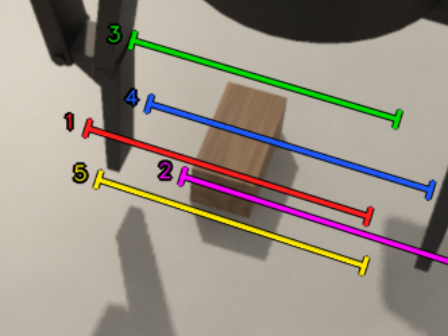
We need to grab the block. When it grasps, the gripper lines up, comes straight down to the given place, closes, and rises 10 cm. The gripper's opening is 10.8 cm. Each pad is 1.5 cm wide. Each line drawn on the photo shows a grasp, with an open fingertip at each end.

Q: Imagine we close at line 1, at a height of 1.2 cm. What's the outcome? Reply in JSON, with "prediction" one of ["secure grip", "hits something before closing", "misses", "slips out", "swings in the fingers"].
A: {"prediction": "secure grip"}
